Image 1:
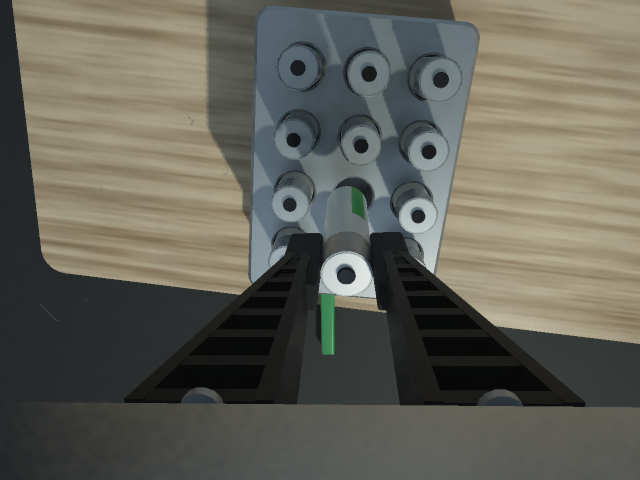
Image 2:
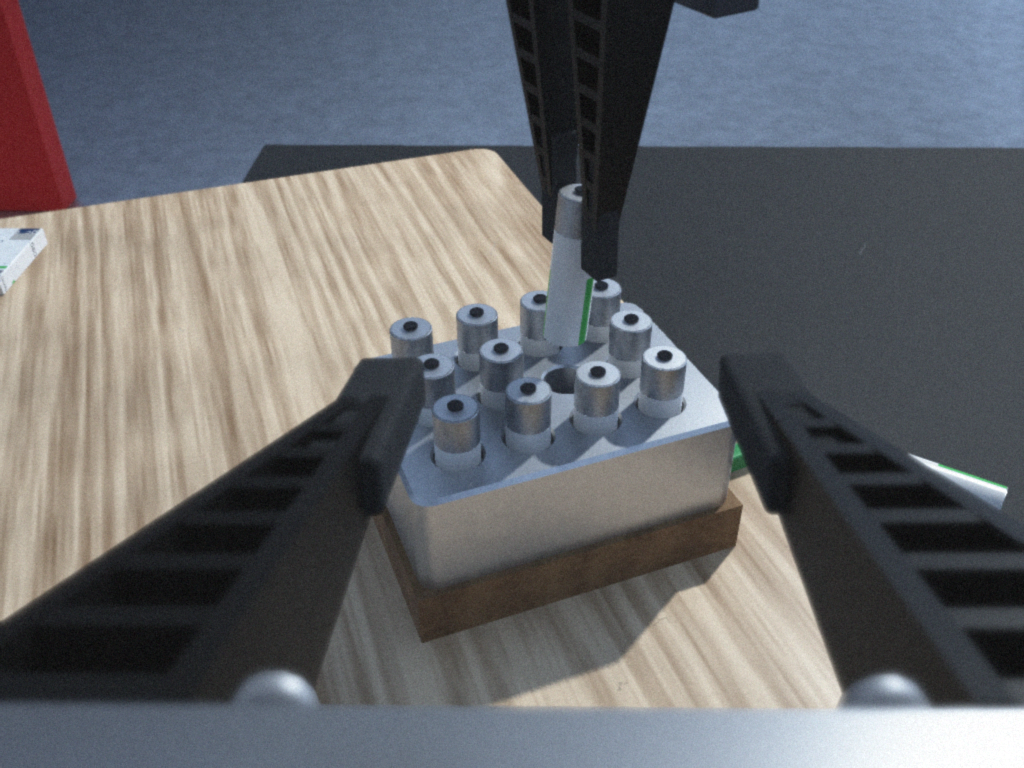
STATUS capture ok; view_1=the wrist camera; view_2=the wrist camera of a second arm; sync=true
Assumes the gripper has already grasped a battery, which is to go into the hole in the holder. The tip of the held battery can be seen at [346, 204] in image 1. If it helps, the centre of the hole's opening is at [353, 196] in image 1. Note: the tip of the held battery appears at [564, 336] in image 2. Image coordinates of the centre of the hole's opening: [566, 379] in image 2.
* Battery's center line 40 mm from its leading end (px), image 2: [578, 223]
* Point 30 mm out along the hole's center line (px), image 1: [354, 220]
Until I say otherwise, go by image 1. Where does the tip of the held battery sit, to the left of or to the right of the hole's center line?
Left
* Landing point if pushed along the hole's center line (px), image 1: [346, 190]
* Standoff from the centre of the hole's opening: 20 mm
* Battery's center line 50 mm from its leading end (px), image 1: [346, 274]
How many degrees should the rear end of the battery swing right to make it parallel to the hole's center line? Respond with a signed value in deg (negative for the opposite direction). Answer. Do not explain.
0
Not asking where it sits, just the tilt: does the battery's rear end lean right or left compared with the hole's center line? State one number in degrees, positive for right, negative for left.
0
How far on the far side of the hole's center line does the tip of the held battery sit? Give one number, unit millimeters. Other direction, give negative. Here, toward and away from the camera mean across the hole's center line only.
-3
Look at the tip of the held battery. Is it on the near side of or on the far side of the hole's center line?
Near side
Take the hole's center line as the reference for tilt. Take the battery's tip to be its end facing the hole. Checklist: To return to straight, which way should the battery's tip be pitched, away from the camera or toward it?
The tip should be pitched 5° away from the camera.
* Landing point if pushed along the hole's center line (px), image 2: [563, 385]
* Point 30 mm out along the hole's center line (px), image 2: [568, 303]
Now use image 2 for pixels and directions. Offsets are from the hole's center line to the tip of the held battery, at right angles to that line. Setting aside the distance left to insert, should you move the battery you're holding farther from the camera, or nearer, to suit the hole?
Farther
